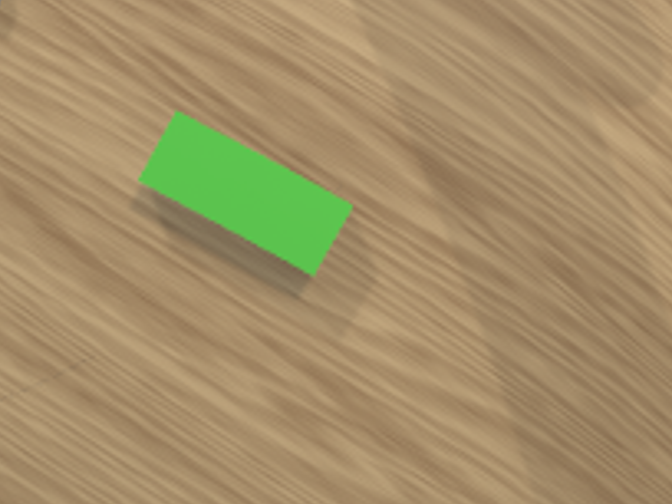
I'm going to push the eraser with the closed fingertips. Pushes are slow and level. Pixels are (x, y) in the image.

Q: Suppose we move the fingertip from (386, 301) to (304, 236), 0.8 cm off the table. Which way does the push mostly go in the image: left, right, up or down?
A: left

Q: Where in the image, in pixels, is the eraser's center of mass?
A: (246, 193)

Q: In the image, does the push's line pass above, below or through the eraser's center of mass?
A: Through it

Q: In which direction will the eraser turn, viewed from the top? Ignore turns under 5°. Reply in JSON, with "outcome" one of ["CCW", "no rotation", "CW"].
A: {"outcome": "no rotation"}
